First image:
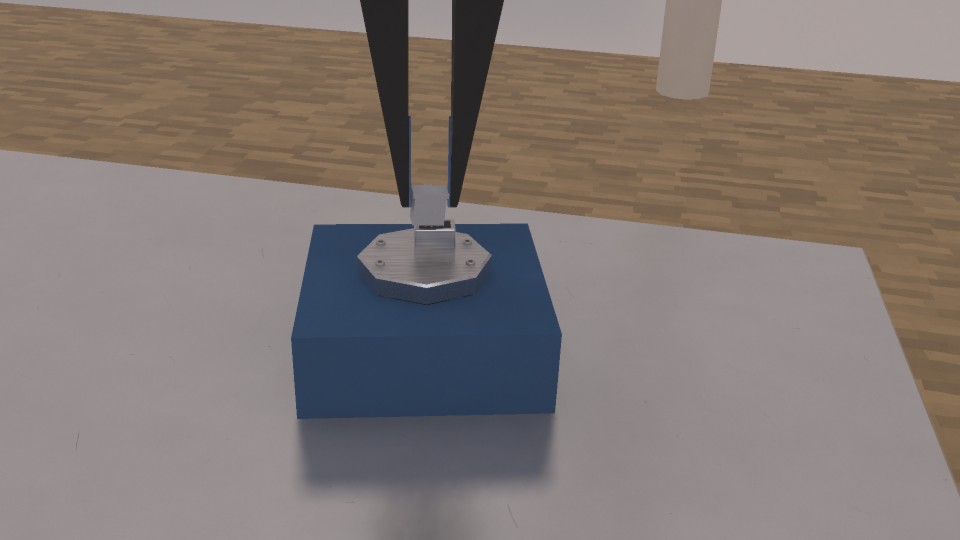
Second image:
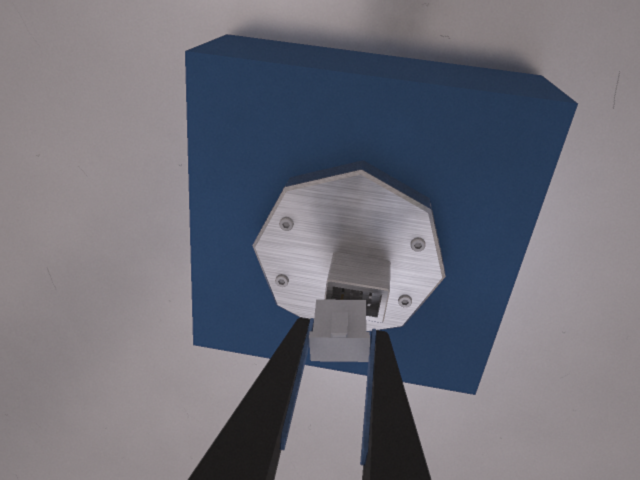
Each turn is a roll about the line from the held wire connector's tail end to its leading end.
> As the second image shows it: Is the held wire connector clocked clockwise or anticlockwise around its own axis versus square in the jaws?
anticlockwise
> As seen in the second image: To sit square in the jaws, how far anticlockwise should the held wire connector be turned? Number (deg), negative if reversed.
-8
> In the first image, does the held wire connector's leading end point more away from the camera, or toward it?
away
